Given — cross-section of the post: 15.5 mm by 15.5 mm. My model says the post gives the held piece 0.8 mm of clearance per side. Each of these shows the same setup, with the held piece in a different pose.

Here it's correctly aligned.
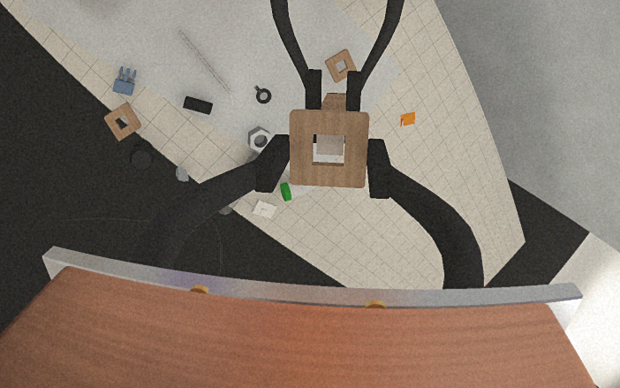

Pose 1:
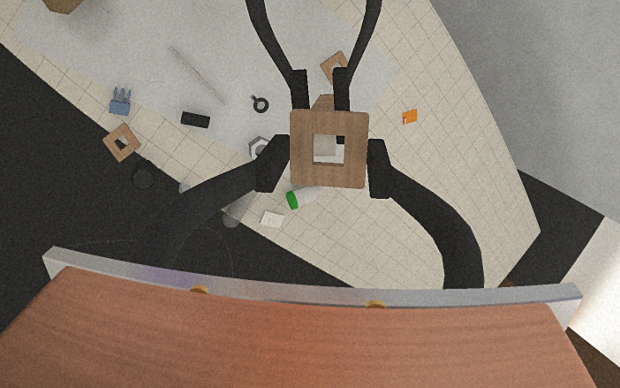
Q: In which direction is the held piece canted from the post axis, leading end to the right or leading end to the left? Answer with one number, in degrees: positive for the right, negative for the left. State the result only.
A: 3.1

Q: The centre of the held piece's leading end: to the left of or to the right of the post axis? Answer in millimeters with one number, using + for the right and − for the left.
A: 5

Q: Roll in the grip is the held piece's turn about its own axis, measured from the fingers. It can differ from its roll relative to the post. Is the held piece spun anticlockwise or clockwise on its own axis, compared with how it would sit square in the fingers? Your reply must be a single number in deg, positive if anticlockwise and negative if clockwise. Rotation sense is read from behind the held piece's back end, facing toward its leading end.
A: 0.0

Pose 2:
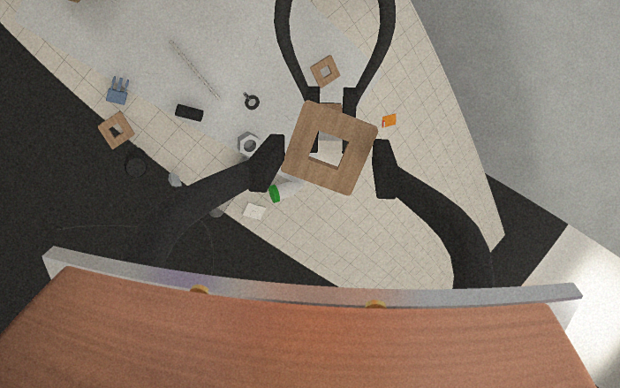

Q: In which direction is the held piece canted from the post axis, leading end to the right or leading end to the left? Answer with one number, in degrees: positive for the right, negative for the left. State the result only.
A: 3.9

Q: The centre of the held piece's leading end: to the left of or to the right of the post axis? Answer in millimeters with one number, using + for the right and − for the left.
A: -1

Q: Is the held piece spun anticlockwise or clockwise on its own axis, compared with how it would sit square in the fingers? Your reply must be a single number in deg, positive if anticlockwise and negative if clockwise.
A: -18.8

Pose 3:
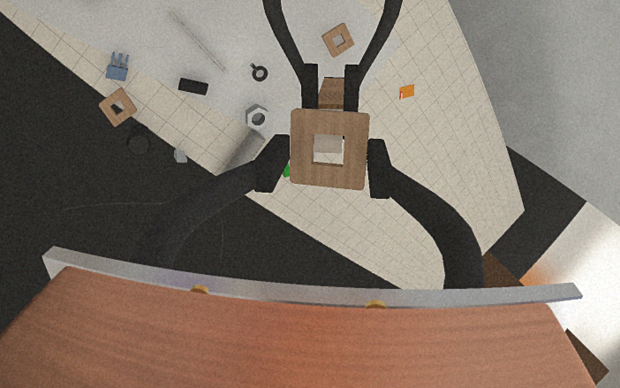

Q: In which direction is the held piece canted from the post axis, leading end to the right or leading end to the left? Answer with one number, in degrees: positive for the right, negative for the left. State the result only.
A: 8.2

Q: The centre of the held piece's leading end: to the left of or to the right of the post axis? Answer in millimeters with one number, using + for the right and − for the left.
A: 1

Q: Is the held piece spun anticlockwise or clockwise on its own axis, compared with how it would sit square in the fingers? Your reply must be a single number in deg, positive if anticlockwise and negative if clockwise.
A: -0.7

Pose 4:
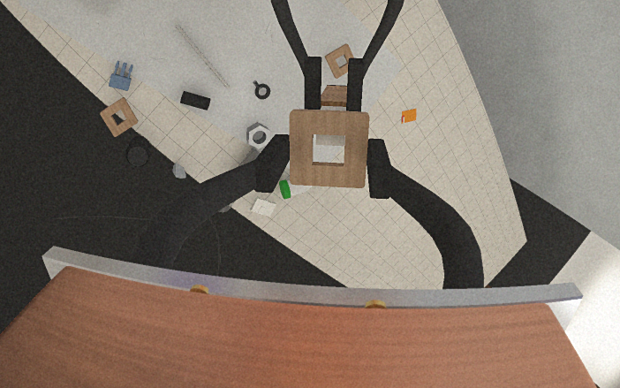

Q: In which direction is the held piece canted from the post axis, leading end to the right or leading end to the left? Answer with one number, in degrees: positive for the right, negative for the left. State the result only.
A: 0.0

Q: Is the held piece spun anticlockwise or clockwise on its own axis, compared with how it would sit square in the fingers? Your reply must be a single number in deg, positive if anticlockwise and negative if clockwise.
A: 0.0

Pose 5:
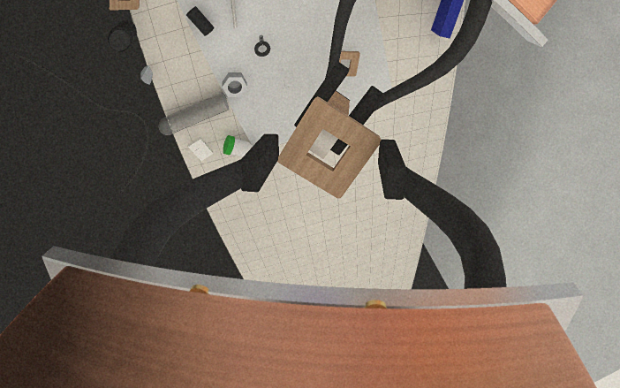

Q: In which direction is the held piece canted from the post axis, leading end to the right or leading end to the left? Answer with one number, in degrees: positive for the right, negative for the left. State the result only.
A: 0.1

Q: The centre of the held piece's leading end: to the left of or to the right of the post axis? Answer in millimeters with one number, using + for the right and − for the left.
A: 6

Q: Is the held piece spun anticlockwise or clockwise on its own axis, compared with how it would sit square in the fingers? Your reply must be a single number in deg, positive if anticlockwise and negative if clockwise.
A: -30.5

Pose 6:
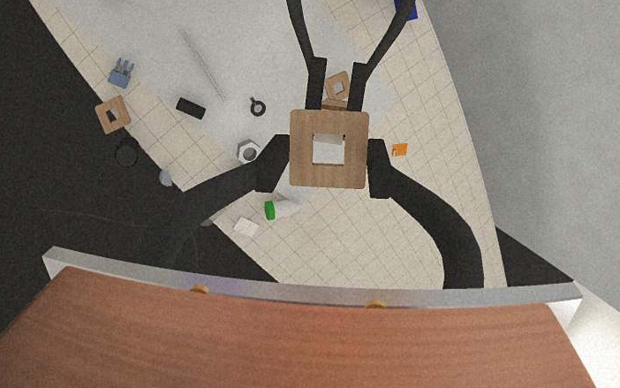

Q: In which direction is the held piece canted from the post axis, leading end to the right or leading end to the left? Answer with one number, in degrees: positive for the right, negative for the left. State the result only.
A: 0.4

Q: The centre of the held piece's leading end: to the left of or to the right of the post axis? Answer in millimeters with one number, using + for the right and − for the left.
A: 0

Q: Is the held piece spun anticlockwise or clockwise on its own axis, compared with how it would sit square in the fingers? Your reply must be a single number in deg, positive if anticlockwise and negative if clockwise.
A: 0.0

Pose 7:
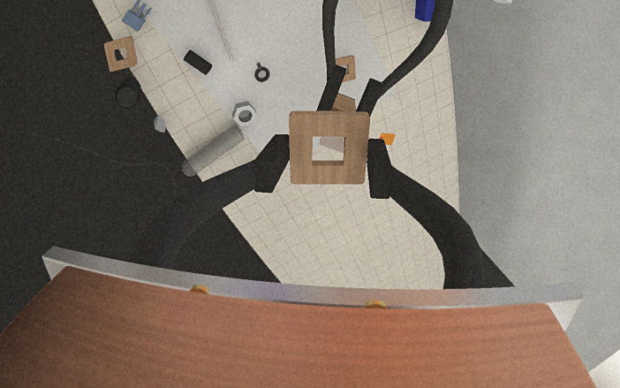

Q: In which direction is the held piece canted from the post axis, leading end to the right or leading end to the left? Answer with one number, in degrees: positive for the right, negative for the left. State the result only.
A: -5.1

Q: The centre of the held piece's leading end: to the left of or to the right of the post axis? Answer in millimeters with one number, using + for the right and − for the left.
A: -3

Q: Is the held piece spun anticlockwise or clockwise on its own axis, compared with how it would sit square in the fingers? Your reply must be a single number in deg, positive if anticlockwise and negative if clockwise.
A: -0.7
